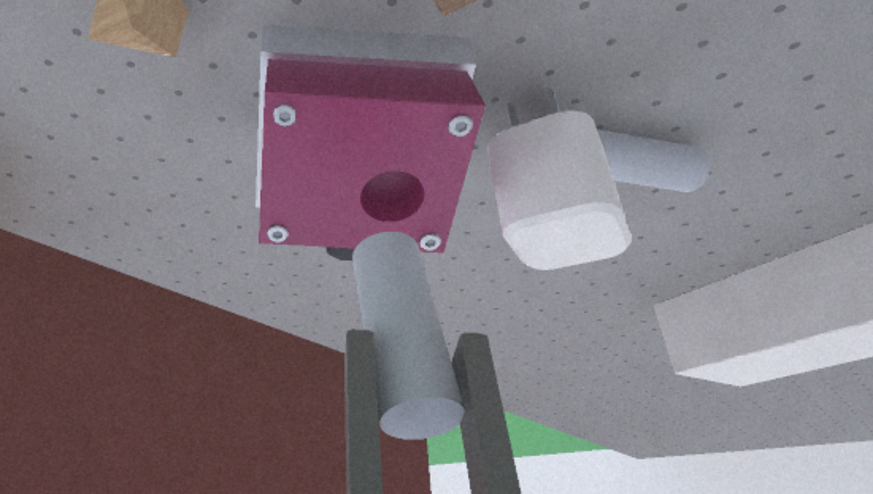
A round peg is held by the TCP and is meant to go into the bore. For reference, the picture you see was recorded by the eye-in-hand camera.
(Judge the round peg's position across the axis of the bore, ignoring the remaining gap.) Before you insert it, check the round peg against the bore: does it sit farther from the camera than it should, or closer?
Closer
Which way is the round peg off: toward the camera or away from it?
Toward the camera, 4 mm.
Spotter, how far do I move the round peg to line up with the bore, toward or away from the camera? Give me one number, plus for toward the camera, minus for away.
-4 mm
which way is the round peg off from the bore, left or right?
left
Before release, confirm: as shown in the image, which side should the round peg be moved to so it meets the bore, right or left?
Right
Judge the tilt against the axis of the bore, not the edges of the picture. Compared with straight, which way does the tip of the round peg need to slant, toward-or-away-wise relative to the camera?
Away from the camera
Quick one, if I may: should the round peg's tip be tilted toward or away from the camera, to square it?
Away
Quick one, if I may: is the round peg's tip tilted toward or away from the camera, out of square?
Toward
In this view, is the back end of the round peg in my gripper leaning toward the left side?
No
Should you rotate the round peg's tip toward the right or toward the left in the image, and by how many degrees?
Toward the right, 2°
